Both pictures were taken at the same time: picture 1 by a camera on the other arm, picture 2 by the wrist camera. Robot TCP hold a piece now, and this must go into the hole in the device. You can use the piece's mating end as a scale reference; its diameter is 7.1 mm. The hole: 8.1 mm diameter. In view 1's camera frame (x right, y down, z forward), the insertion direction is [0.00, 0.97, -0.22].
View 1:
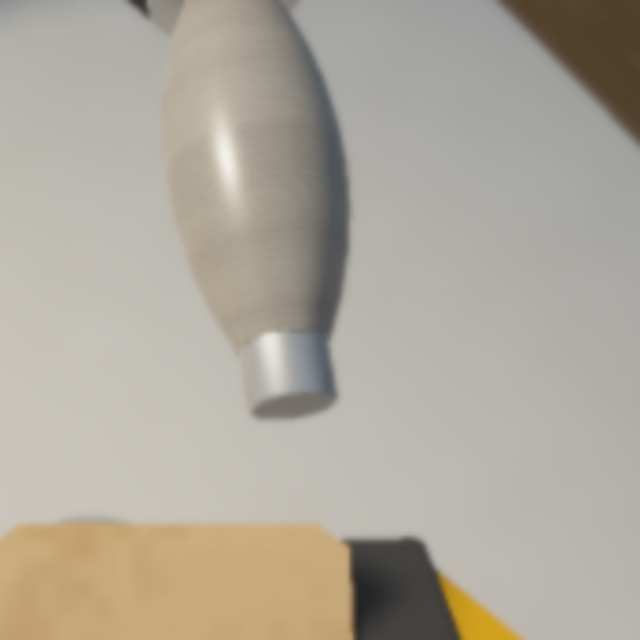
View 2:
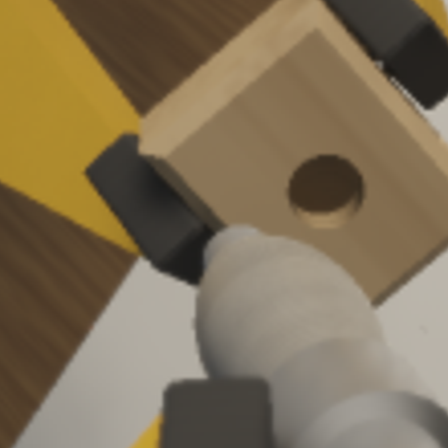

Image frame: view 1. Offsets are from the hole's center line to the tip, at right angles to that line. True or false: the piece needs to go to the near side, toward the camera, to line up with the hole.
False
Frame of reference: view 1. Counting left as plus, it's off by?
-9.8 mm
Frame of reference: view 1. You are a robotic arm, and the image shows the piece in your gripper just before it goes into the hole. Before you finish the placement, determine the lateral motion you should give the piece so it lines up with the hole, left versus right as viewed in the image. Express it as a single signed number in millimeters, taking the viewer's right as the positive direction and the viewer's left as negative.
-9.8 mm
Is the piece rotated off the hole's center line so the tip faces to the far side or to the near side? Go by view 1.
Near side
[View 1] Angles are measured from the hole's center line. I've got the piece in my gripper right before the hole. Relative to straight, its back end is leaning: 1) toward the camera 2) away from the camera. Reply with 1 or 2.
2
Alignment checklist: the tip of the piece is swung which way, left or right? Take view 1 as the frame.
right
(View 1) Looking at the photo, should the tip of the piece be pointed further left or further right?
It should be pointed further left.
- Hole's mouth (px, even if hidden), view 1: [169, 544]
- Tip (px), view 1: [293, 407]
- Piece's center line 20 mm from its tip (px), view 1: [255, 176]
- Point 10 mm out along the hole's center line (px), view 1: [168, 419]
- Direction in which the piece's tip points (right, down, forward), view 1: [0.11, 0.94, -0.33]
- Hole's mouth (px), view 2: [326, 191]
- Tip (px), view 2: [237, 259]
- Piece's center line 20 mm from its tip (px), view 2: [285, 336]
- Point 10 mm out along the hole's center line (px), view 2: [336, 221]
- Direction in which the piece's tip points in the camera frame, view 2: [-0.26, -0.24, 0.94]
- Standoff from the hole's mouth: 0.0102 m
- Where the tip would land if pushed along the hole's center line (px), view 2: [233, 226]
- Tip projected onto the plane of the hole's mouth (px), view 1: [297, 539]
